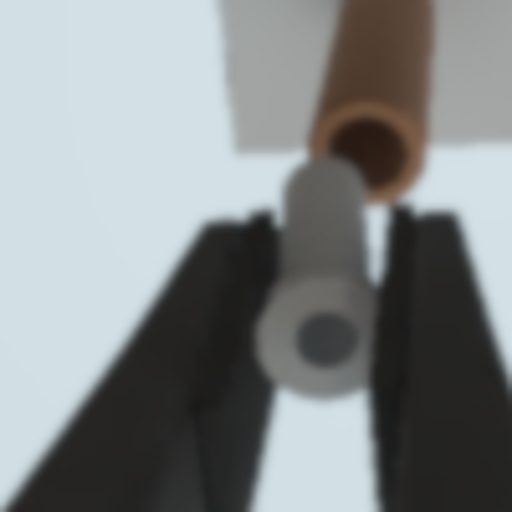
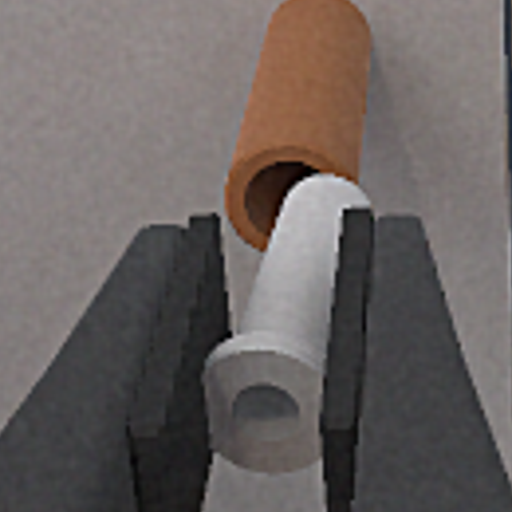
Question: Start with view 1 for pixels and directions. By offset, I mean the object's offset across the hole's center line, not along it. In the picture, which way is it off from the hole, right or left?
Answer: left

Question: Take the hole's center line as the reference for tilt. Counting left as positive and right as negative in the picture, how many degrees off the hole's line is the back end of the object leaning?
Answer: -5.1°

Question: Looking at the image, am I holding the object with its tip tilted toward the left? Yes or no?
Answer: Yes

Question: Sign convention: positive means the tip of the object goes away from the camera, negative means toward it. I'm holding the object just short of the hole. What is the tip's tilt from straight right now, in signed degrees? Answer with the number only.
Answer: 3.9

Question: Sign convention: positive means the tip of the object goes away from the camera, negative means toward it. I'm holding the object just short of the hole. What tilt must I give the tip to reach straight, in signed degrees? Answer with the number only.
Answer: -3.9

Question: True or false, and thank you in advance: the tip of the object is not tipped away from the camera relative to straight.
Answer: False

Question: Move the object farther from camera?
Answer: No

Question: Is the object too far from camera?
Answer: Yes
